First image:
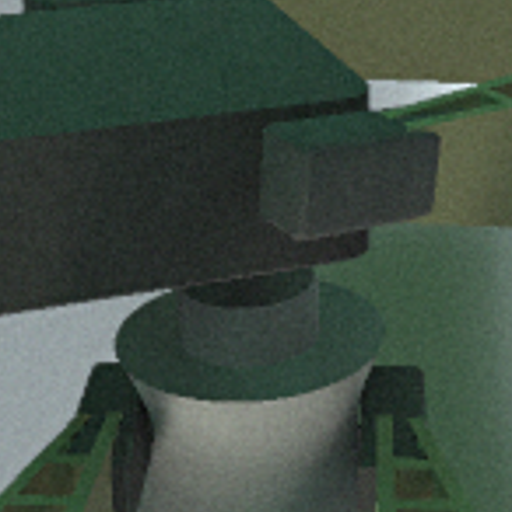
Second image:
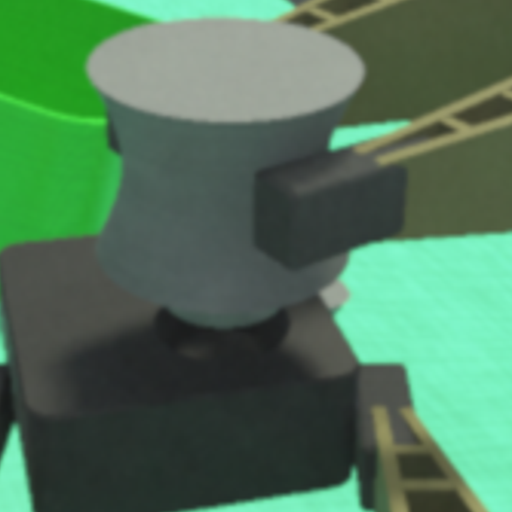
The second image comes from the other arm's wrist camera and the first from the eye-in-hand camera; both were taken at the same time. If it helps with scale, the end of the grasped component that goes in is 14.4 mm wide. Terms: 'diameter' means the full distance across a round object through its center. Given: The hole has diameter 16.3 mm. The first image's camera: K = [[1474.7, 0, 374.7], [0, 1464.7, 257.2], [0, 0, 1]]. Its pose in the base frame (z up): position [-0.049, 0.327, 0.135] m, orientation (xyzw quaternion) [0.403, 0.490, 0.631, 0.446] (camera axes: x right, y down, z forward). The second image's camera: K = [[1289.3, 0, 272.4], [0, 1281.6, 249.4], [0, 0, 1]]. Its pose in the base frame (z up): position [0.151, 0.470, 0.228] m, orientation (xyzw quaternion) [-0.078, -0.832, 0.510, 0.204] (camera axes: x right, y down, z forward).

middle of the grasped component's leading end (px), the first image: [247, 277]
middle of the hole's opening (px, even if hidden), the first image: [195, 224]
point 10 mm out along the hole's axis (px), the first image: [200, 315]
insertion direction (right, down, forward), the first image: [0.00, -0.91, -0.42]
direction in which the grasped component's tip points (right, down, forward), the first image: [-0.02, -0.90, -0.43]
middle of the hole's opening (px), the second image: [222, 321]
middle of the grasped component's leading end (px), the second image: [223, 293]
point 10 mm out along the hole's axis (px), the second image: [222, 248]
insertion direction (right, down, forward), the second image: [-0.03, 0.87, 0.49]
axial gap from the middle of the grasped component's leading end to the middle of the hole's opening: 7.2 mm
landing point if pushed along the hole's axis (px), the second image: [222, 347]
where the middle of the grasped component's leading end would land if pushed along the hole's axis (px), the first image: [244, 212]
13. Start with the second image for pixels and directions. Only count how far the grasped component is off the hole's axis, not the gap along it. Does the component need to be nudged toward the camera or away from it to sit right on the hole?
Away from it
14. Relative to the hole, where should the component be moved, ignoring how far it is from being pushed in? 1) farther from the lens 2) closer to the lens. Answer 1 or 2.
1
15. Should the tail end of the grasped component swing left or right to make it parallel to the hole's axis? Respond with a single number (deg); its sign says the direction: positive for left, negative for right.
0
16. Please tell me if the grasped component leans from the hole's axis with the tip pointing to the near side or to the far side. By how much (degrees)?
far side, 1°
